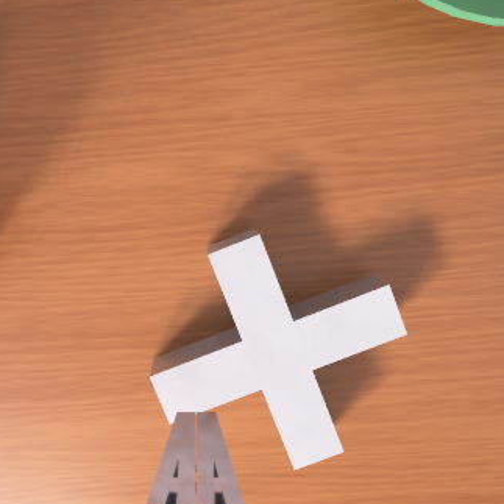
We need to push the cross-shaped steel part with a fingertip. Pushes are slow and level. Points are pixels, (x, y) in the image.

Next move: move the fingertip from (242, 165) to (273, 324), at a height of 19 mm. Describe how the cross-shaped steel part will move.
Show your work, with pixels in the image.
In the image, it goes mostly down.
The center of mass is at (273, 347).
The push's line passes through the center of mass.
Pushing down, through the center of mass, slides it with almost no turn.
Answer: It slides along with almost no turn.
